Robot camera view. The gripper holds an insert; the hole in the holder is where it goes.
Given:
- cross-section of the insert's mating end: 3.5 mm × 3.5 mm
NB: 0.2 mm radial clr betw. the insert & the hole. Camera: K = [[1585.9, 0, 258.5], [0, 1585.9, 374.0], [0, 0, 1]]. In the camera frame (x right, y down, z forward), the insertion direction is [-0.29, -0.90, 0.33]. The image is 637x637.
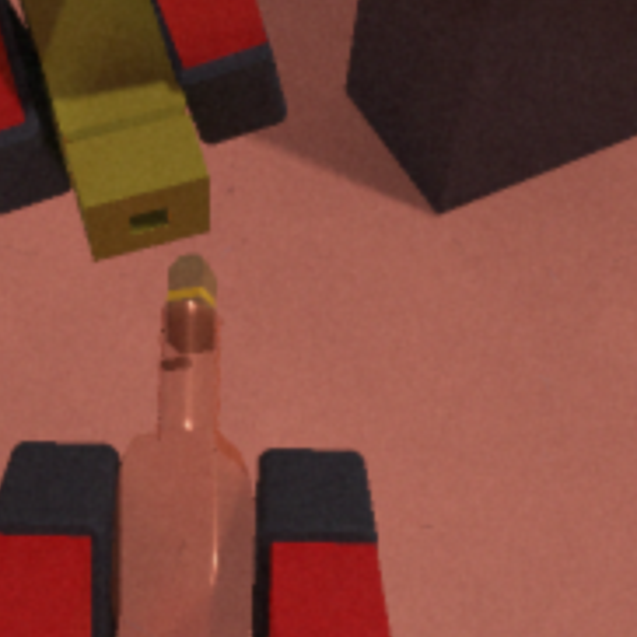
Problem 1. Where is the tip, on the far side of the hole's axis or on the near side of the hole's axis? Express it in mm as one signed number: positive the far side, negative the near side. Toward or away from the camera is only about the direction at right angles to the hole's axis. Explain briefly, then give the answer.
Tip at (192, 258), hole at (149, 220)
Gap along the axis ≈ 7.1 mm
Pushed straight in, it lands at (172, 194)
Its miss has a component of 18.8 px to the near side
Scale that way ≈ 4.46 px/mm
Offset = 18.8 / 4.46 = 4.2 mm
Answer: -4.2
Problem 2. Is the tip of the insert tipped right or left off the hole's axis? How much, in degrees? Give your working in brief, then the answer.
Tip at (192, 258)
30 mm back along its center line: (184, 564)
If it were straight, that would be at (284, 552)
The difference has a component of 98.7 px left
At about 11.24 px/mm, that's 98.7 / 11.24 = 8.8 mm
Its tail end leans asin(8.8 / 30) = 17° that way, so its tip points right
Answer: 17 deg right
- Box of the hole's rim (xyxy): [129, 207, 169, 234]
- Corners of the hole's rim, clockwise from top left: (129, 217), (167, 207), (169, 224), (131, 234)
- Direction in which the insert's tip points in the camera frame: [0.01, -0.93, 0.36]
